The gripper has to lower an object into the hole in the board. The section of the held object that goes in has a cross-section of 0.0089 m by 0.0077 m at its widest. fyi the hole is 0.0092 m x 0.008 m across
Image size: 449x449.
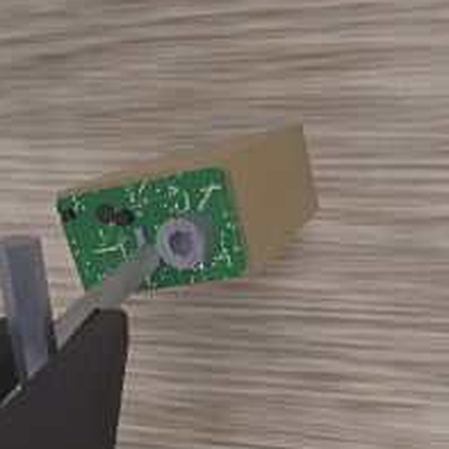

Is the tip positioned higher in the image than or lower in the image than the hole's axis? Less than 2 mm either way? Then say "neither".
neither
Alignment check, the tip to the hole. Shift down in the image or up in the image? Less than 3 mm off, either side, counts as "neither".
neither
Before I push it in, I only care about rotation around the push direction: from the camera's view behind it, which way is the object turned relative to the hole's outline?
Clockwise
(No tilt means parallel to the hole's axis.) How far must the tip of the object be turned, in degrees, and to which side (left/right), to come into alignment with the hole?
7.6 degrees, right
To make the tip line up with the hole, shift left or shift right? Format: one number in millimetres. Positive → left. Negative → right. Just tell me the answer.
-6
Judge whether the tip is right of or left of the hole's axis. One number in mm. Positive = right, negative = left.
-6
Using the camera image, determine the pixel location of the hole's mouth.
[179, 244]
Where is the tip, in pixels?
[148, 255]
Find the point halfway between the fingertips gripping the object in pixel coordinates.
[75, 325]
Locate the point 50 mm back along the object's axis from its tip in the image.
[85, 316]
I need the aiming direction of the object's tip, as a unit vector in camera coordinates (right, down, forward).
[0.12, -0.40, 0.91]
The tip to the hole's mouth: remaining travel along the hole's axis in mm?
11 mm
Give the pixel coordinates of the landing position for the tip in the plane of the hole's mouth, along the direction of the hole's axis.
[162, 246]
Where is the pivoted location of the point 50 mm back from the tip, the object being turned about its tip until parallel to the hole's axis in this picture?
[60, 311]
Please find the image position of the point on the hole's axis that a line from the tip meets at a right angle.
[166, 253]
